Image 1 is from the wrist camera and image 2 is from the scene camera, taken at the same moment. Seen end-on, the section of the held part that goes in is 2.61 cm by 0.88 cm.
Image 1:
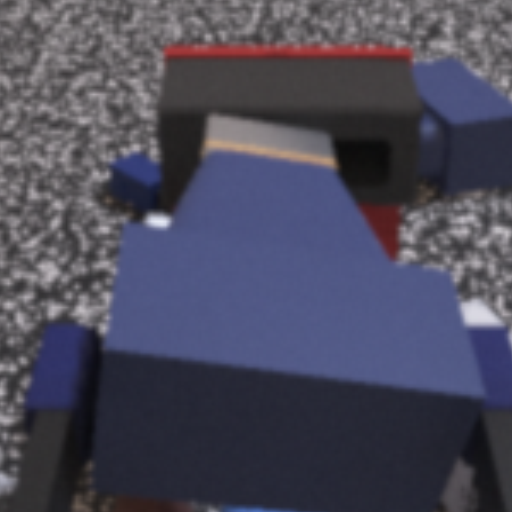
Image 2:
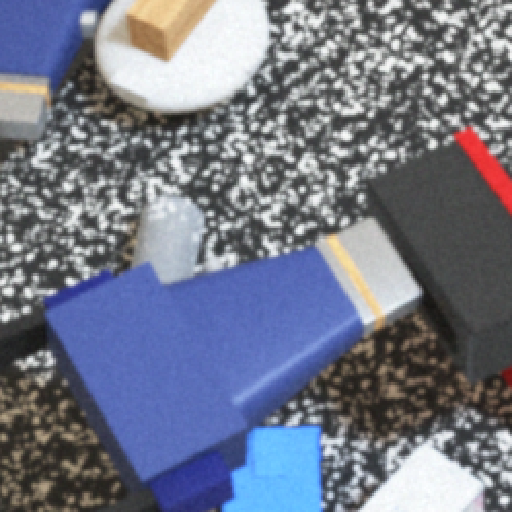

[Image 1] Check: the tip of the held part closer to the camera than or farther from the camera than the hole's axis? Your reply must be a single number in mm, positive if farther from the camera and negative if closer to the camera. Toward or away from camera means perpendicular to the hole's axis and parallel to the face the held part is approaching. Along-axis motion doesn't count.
-7

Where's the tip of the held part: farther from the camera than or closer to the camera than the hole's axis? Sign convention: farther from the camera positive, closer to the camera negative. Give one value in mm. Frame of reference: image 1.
-7

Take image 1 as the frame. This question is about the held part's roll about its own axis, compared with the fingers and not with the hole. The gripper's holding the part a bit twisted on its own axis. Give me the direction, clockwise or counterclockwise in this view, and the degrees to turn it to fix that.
Counterclockwise, 11.2°

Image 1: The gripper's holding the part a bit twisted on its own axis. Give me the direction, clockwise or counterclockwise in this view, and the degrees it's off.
Clockwise, 11.2°

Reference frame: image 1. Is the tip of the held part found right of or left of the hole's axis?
left

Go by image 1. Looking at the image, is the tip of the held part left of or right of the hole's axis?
left

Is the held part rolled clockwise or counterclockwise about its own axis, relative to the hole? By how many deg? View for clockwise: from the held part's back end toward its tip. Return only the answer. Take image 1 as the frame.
clockwise, 11.2°

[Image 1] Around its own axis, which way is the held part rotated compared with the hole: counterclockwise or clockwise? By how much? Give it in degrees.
clockwise, 11.2°

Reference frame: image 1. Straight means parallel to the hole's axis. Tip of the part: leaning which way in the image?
Left

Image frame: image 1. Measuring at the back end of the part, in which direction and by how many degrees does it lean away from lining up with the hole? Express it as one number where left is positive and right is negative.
-1.8°

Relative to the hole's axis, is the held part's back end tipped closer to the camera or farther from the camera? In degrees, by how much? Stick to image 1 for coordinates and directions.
farther, 1.6°

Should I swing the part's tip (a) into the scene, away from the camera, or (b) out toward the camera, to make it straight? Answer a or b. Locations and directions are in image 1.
a

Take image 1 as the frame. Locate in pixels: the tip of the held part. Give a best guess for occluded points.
(265, 141)

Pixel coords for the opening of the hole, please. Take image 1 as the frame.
(323, 162)

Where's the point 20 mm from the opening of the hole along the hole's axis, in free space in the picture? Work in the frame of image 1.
(327, 209)

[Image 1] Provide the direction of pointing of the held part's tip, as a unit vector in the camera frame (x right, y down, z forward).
[-0.03, -0.65, 0.76]

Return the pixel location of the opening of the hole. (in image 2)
(429, 305)

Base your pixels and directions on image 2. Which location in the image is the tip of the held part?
(396, 261)

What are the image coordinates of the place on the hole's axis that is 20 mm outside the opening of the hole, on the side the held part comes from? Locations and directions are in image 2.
(362, 336)

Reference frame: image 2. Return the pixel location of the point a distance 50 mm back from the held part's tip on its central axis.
(230, 346)

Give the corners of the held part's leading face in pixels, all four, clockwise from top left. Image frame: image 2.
(373, 217), (422, 292), (419, 305), (371, 230)

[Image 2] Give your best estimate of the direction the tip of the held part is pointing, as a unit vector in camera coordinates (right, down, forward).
[0.86, -0.43, 0.27]

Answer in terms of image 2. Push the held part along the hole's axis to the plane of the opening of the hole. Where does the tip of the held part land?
(405, 256)

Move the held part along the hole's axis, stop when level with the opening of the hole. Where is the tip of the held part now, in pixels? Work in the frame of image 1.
(265, 135)

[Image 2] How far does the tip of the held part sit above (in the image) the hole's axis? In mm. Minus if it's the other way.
+14

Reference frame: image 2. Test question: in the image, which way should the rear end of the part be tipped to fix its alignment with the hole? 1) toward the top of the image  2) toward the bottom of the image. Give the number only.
1
